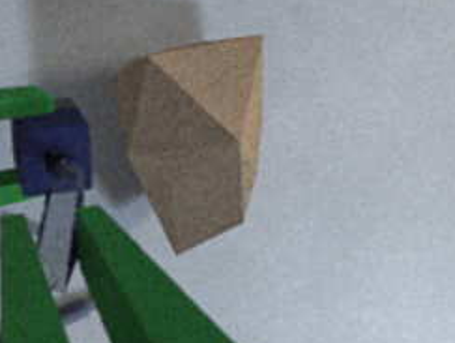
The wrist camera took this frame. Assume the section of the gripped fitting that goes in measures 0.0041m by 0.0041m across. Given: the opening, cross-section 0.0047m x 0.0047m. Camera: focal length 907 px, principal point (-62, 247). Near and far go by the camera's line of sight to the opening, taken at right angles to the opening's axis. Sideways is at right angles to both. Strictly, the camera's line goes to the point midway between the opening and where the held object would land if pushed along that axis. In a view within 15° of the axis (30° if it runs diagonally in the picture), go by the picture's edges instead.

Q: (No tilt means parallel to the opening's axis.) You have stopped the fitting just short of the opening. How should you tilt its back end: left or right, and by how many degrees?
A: Right, 9°

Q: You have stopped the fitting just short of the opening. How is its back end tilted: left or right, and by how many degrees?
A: Left, 9°

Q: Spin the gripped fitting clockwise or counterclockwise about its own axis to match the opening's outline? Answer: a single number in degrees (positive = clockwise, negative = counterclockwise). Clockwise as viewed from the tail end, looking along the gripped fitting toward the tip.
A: -23

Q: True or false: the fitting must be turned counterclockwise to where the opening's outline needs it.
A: True

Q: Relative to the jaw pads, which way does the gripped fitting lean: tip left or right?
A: Right

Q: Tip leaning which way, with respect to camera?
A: Away from the camera.

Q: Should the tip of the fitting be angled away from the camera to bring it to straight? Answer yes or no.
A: no
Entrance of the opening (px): (55, 160)
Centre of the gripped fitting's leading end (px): (69, 161)
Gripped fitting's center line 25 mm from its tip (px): (64, 197)
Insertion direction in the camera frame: [-0.01, -0.39, 0.92]
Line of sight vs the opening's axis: 19 deg
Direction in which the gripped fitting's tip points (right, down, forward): [0.17, -0.36, 0.92]
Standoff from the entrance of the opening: 1.1 mm
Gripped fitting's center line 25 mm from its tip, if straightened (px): (88, 201)
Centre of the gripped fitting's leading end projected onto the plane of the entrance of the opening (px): (68, 160)
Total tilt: 11 deg
